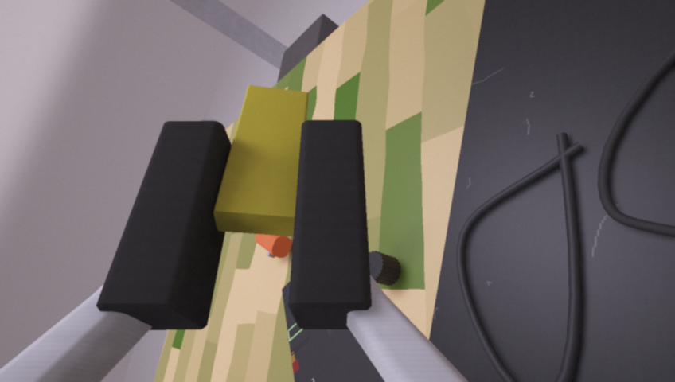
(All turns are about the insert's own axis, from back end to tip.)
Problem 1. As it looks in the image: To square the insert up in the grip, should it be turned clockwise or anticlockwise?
Anticlockwise

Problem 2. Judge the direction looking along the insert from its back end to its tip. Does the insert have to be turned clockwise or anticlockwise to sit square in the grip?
Anticlockwise
